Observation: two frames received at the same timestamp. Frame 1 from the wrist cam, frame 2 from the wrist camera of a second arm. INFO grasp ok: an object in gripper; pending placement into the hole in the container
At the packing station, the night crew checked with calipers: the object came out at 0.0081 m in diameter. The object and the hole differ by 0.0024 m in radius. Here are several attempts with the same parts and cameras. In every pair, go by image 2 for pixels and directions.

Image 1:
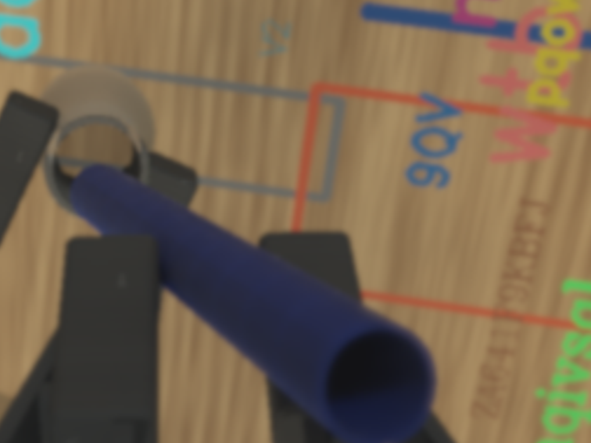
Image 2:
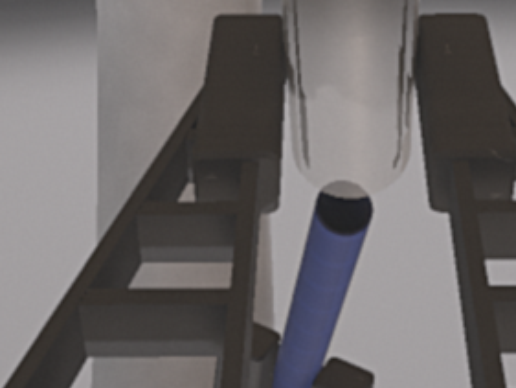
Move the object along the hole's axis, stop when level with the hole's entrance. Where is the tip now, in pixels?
[343, 159]

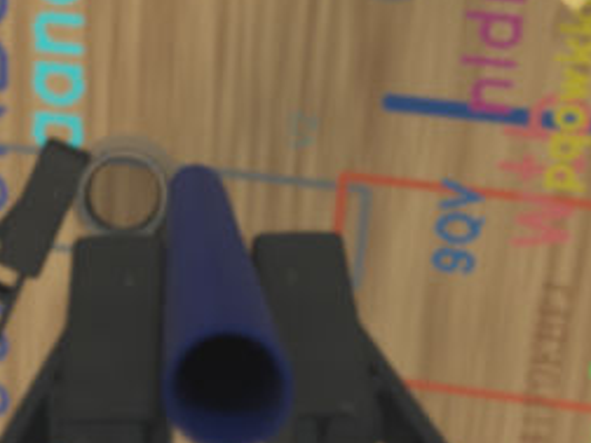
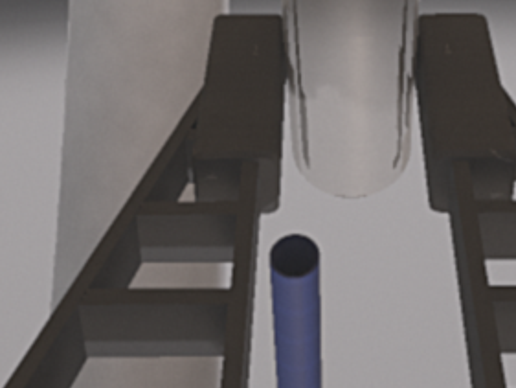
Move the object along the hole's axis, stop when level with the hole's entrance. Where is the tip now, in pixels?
[283, 115]

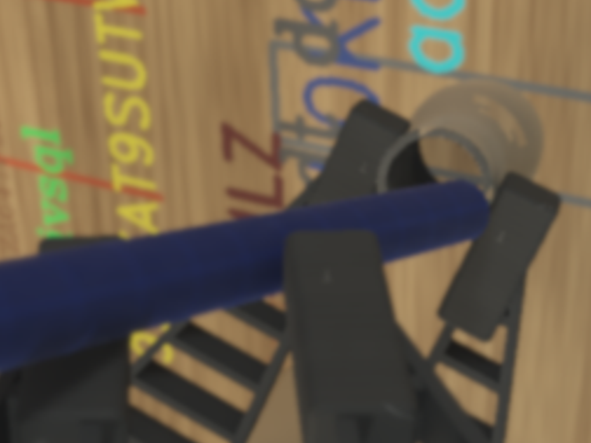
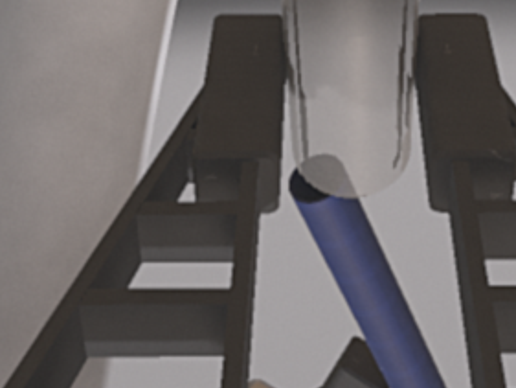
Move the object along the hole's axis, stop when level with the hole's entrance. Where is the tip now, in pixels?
[315, 150]
